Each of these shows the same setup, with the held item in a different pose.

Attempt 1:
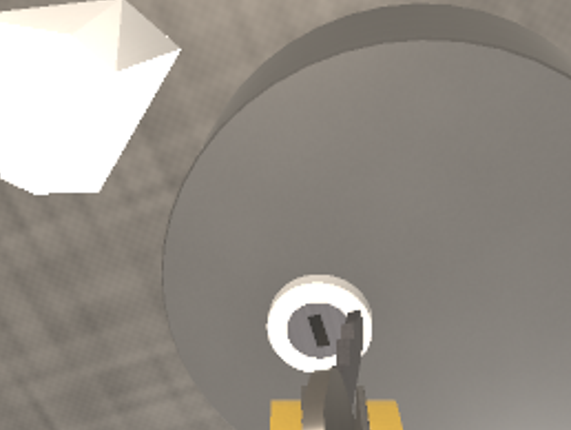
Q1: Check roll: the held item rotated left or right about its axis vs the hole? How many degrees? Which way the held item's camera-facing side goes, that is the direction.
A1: 1° right

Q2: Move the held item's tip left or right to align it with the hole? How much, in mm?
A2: 6.9 mm left

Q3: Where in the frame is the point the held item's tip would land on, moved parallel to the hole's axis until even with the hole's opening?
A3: (356, 307)

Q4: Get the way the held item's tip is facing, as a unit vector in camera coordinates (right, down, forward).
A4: [0.17, -0.58, 0.80]

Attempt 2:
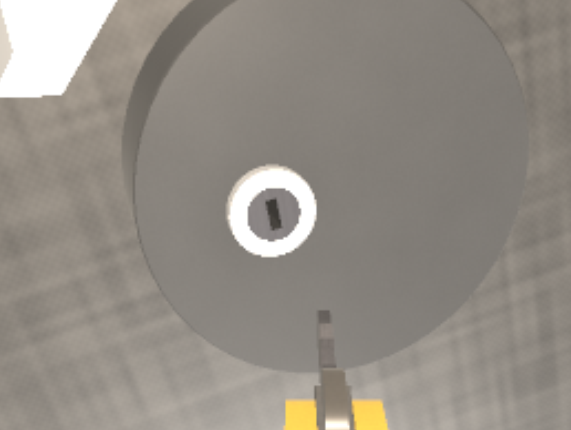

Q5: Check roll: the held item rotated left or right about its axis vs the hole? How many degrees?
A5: 10° right

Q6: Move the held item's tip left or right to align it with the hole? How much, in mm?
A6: 1.1 mm right

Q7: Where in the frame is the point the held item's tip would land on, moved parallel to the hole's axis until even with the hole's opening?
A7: (269, 237)

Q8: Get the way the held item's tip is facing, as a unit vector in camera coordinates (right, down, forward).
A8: [0.00, -0.58, 0.82]
